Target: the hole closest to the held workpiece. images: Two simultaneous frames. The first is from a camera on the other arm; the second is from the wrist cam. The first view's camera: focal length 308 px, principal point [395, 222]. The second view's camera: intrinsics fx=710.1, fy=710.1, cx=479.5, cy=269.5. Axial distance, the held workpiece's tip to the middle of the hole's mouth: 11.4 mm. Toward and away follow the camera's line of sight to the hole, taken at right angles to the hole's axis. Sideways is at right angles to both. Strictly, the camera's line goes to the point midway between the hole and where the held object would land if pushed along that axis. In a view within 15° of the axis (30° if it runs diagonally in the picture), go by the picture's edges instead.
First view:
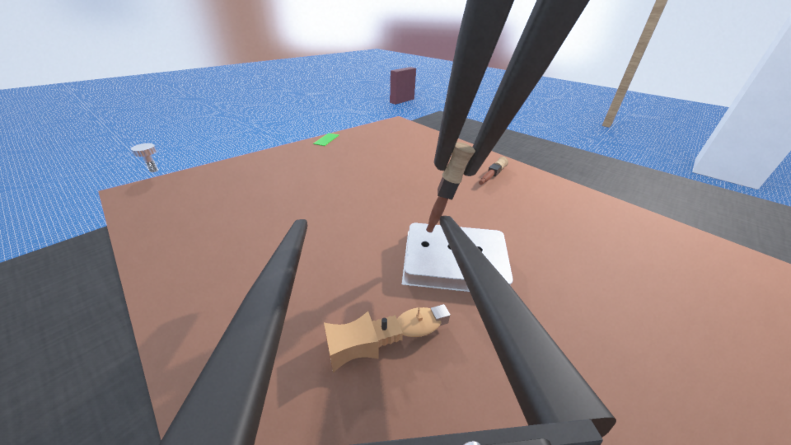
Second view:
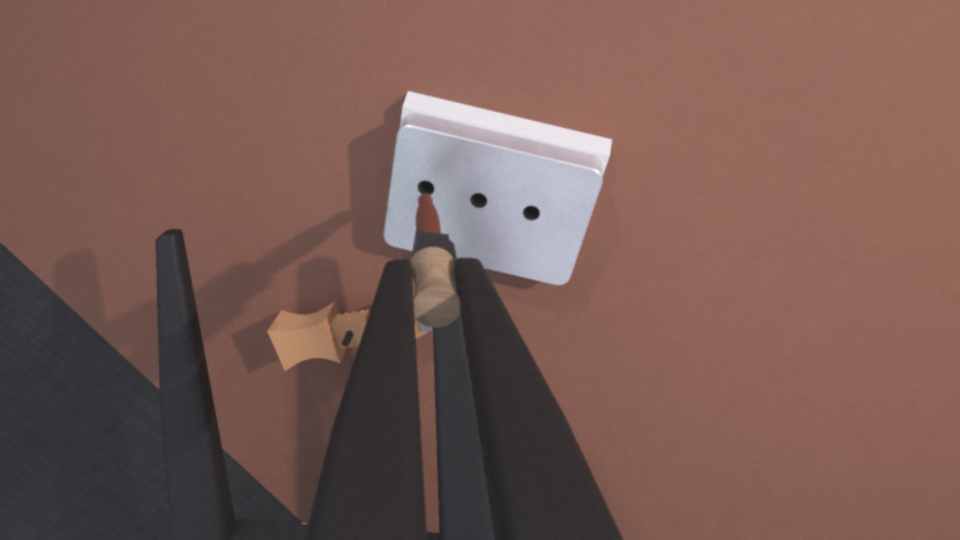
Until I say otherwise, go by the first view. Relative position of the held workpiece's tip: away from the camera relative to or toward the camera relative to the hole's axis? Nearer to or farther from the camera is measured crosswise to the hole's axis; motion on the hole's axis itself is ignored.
away

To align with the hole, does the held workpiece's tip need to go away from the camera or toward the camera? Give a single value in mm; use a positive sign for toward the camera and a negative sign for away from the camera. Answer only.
2.4

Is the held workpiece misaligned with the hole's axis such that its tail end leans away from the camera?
yes

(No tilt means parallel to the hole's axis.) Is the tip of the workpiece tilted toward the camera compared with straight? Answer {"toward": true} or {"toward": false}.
{"toward": true}

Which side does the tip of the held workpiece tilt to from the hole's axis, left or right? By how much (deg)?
12 deg left

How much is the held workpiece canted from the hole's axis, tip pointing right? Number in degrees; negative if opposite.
-12
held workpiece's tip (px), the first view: [429, 230]
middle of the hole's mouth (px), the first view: [425, 244]
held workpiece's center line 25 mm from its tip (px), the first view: [441, 201]
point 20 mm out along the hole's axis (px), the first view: [427, 223]
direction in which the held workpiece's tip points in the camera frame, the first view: [-0.25, 0.76, 0.60]
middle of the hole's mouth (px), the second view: [426, 188]
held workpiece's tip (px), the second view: [425, 199]
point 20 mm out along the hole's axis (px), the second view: [413, 218]
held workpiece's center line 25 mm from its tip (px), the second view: [429, 236]
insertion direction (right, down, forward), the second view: [0.13, -0.57, 0.81]
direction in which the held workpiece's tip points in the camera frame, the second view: [-0.11, -0.51, 0.85]
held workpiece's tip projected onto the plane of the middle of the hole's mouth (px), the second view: [431, 183]
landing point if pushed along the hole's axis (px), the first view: [427, 242]
